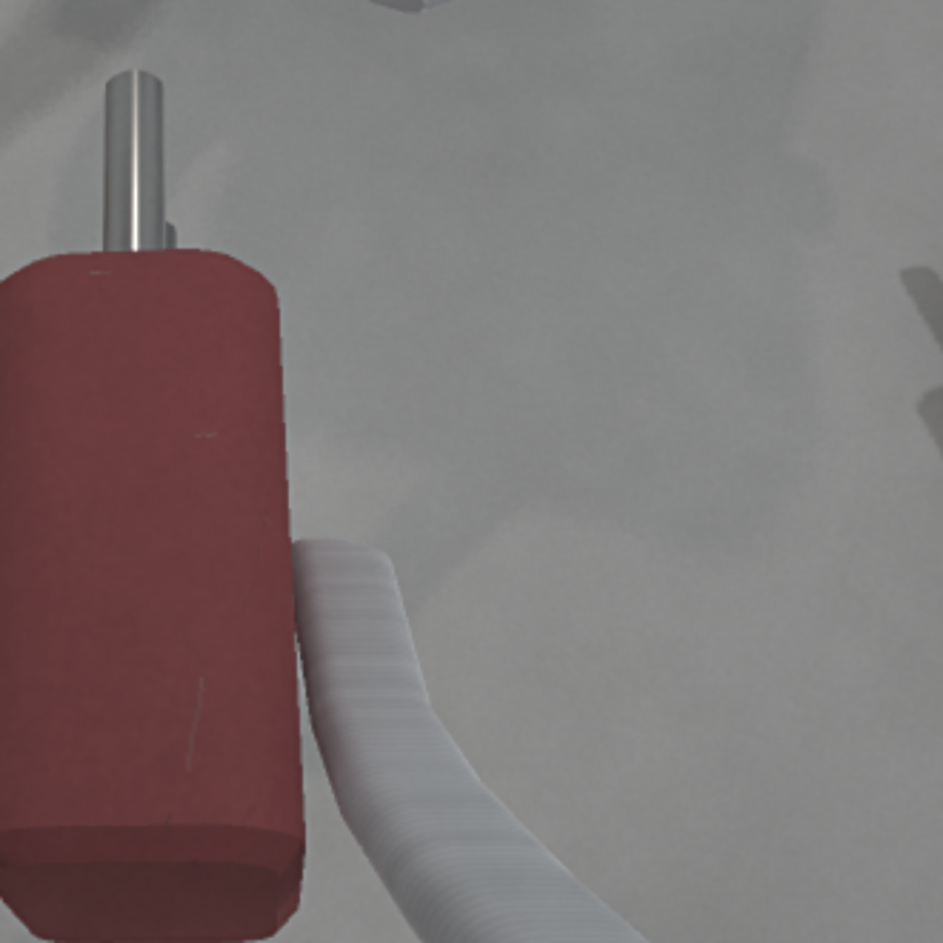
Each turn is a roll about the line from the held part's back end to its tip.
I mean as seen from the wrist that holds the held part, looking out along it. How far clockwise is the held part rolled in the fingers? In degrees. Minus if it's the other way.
-4
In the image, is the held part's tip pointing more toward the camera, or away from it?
away
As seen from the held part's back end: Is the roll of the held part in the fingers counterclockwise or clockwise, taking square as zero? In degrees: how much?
4° counterclockwise
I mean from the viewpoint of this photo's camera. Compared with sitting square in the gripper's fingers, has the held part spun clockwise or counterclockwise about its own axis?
counterclockwise
